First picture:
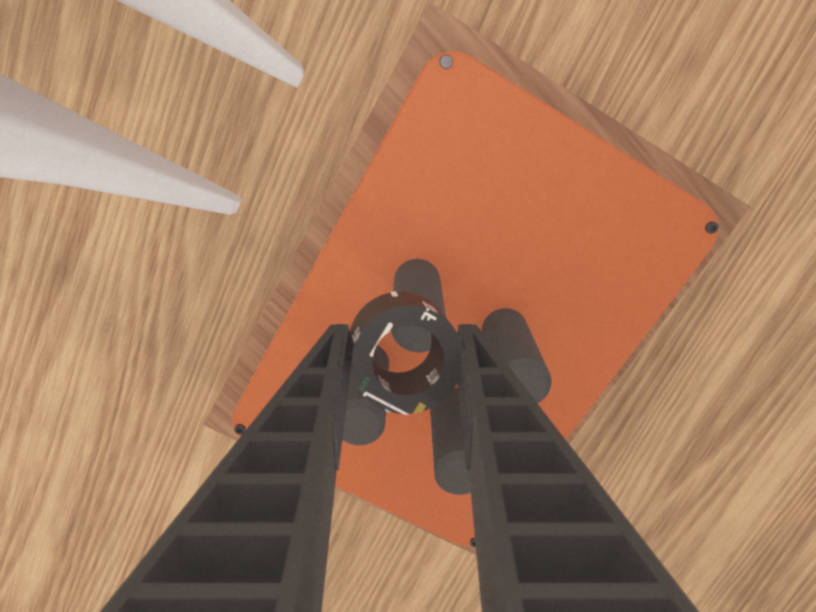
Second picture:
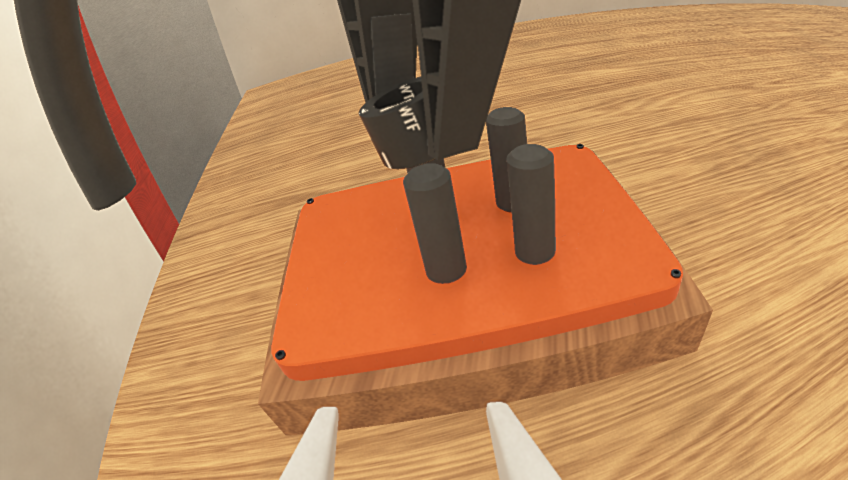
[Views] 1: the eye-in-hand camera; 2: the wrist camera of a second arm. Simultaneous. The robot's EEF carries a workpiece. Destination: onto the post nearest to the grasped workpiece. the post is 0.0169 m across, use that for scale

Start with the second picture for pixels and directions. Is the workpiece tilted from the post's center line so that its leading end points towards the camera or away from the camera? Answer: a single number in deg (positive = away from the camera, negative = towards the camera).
-3
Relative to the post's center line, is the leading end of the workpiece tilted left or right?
right
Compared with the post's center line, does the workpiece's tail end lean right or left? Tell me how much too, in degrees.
left, 10 deg
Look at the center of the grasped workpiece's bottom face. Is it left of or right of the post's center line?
right
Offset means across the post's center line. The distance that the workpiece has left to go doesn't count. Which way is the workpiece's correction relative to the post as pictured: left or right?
Left
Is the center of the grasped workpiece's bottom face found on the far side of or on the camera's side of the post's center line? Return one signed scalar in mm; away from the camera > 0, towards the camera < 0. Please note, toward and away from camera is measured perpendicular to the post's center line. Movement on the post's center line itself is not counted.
-5.9
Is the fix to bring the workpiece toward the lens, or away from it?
Away from the lens, 5.9 mm.
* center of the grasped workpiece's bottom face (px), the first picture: (399, 341)
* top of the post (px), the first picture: (419, 329)
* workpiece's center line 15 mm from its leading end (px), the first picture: (406, 356)
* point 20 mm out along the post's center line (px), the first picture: (420, 357)
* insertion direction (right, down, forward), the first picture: [0.00, -0.34, 0.94]
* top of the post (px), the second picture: (425, 172)
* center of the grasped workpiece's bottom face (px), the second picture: (422, 145)
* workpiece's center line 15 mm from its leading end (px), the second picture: (404, 104)
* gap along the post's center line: 13.4 mm
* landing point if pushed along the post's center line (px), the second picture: (430, 180)
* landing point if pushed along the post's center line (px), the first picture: (399, 322)
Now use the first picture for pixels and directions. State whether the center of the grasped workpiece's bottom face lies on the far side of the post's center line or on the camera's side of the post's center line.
camera's side
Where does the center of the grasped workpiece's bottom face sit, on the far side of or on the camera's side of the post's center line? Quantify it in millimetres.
camera's side, 2.0 mm
